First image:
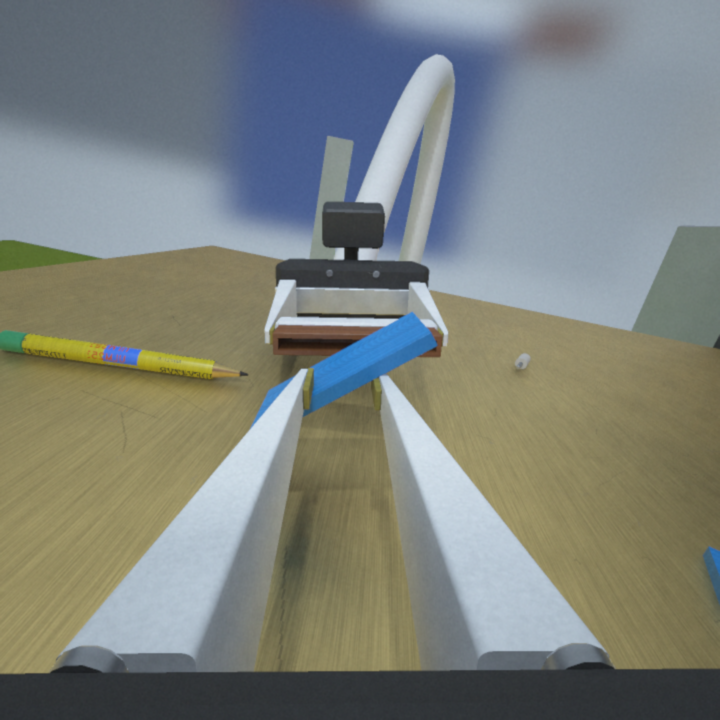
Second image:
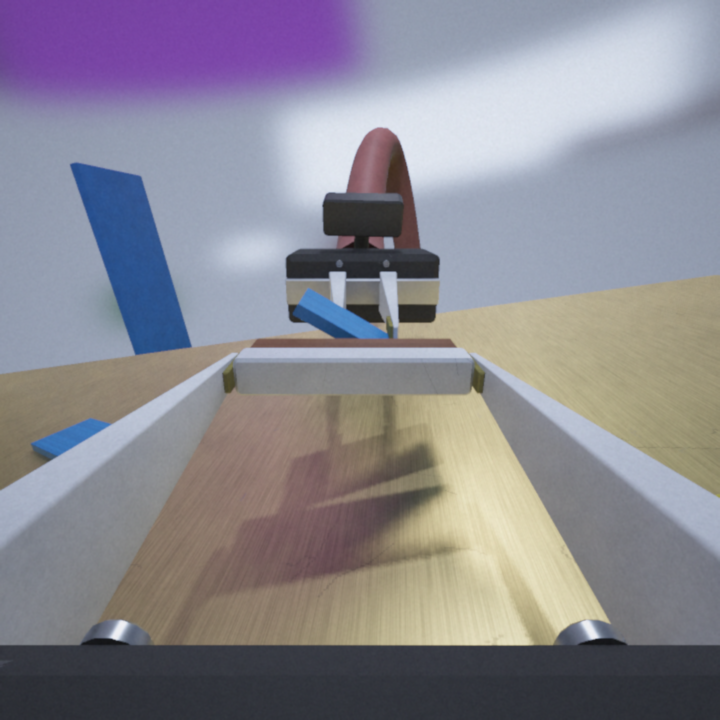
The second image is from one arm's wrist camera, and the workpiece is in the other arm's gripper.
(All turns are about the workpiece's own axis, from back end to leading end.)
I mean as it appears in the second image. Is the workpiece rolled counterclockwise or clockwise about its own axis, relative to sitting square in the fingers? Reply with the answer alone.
Clockwise
